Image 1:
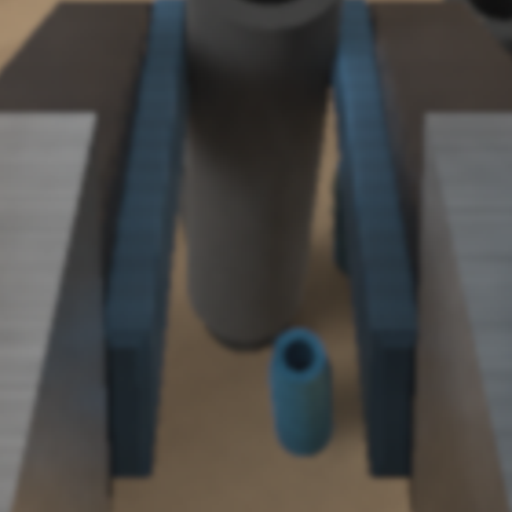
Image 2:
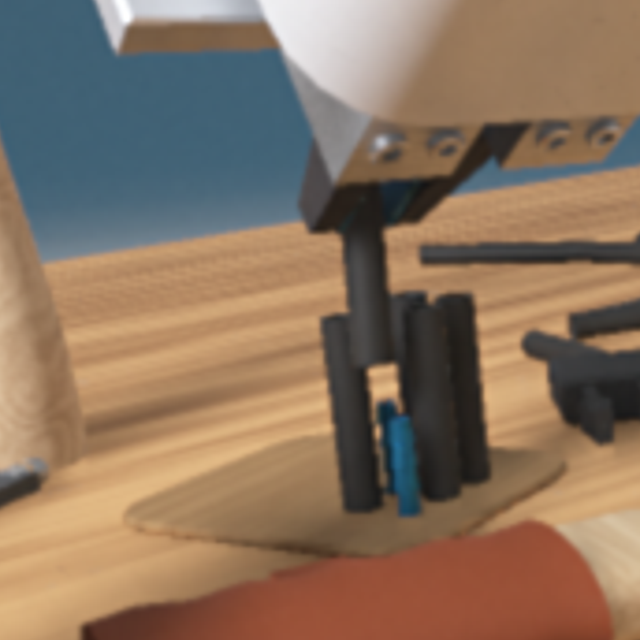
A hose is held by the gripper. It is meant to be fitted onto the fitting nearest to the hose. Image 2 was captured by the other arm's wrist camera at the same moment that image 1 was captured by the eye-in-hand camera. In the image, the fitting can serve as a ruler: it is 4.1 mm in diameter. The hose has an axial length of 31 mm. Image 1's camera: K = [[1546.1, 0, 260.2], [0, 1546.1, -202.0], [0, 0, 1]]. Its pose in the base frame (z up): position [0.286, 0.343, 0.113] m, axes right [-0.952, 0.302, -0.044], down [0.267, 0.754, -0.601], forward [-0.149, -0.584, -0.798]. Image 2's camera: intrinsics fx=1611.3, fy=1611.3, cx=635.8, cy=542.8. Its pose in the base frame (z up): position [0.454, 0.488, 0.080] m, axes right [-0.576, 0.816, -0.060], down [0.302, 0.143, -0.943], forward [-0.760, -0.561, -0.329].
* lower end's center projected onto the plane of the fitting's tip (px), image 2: (380, 421)
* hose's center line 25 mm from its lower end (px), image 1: (262, 44)
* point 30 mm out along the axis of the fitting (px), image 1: (283, 146)
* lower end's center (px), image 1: (245, 285)
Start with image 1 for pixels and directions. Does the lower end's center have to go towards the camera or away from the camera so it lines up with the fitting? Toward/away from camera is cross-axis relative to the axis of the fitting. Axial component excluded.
towards
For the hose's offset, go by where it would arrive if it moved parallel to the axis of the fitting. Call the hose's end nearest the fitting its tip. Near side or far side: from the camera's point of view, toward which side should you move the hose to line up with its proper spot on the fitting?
Near side
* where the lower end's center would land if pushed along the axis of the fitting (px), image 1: (252, 336)
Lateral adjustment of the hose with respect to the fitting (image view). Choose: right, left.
Right
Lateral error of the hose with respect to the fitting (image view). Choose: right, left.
Left
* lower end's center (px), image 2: (373, 365)
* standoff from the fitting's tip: 9 mm
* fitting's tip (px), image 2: (399, 419)
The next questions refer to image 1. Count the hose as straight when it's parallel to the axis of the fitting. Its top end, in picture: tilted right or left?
right
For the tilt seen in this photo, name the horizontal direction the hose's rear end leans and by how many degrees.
Right, 5°
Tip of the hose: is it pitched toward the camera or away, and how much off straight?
Toward, 4°
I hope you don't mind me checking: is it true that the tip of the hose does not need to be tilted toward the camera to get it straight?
Yes
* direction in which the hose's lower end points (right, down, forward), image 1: [-0.04, 0.66, 0.75]
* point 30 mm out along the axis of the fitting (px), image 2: (378, 225)
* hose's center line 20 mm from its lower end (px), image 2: (363, 232)
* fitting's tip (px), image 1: (299, 355)
